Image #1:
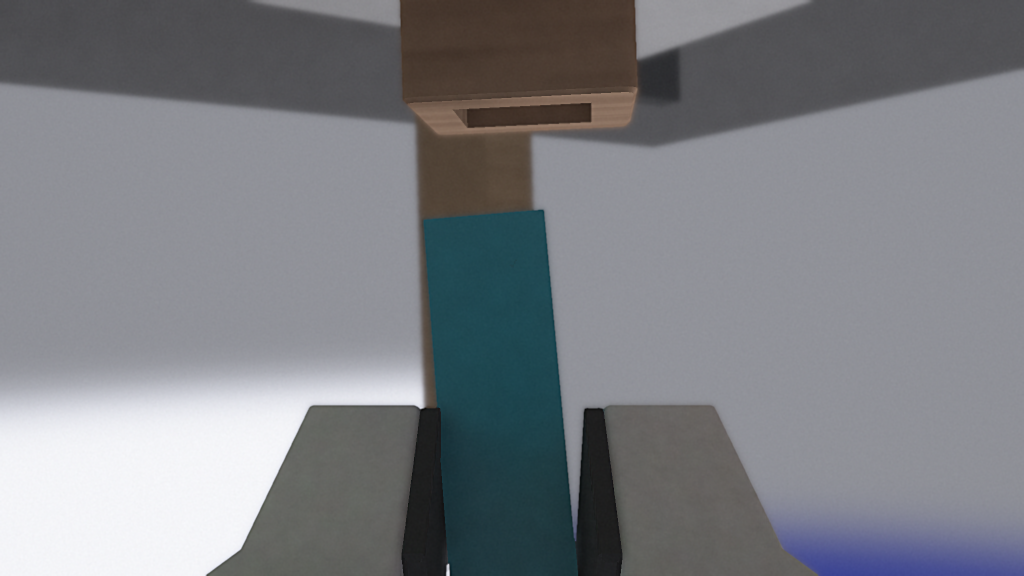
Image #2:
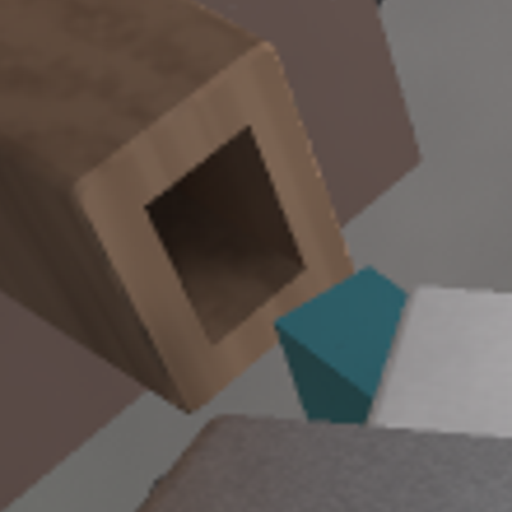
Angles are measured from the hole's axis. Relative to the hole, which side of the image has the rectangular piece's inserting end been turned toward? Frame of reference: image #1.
Left
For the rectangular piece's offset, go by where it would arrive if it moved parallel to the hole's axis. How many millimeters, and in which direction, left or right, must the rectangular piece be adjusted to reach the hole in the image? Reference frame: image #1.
4.1 mm, right
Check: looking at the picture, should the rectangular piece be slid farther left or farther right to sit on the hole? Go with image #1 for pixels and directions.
Farther right
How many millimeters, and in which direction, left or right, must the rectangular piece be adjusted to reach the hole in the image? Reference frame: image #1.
4.1 mm, right
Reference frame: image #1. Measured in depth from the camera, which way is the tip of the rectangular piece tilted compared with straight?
Away from the camera
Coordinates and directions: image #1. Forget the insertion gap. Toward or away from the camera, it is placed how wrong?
Too much toward the camera
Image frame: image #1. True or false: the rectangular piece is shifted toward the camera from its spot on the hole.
True
